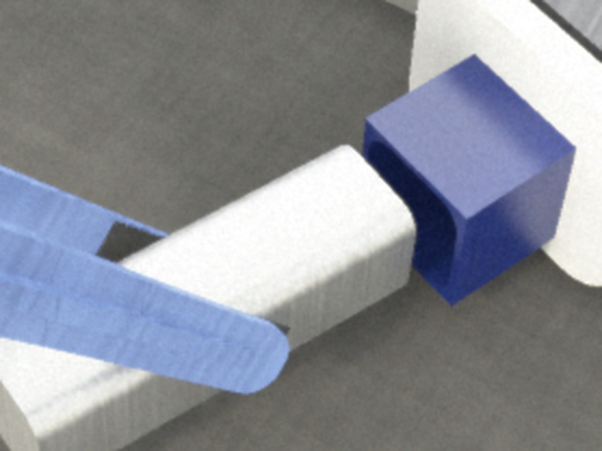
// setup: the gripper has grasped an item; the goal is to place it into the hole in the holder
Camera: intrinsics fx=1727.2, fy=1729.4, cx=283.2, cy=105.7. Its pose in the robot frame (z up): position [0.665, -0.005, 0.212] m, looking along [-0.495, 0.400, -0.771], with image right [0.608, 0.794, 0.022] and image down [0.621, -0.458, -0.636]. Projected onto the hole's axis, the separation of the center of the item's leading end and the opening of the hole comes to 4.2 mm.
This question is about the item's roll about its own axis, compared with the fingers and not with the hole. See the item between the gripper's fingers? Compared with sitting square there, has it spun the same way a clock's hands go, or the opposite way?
It has spun the same way as a clock's hands, by 16.9°.

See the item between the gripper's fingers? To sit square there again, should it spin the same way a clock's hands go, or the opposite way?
It should spin the opposite way to a clock's hands, by 16.9°.

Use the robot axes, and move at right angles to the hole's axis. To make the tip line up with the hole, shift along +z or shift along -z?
+z

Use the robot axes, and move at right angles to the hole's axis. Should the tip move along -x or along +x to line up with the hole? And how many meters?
0.0037 m +x

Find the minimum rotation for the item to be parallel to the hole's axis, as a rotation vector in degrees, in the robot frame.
[2, 0, 2]

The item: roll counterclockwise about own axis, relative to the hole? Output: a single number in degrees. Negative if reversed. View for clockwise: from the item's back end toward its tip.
0.8

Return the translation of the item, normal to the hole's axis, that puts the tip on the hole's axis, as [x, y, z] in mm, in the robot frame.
[3.7, 0.0, 1.1]

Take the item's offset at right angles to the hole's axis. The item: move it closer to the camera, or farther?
Closer

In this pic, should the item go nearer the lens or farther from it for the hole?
Nearer

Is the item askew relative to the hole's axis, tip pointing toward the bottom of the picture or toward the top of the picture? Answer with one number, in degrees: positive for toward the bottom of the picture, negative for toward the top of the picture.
3.0

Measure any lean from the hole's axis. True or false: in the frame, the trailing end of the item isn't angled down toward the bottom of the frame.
True

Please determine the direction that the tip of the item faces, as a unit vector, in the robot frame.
[0.04, 1.00, -0.03]
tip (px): (373, 215)
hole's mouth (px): (409, 213)
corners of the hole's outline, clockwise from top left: (370, 129), (460, 218), (446, 296), (362, 209)
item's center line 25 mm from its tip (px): (243, 287)
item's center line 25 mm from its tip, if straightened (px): (246, 294)
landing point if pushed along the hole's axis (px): (393, 202)
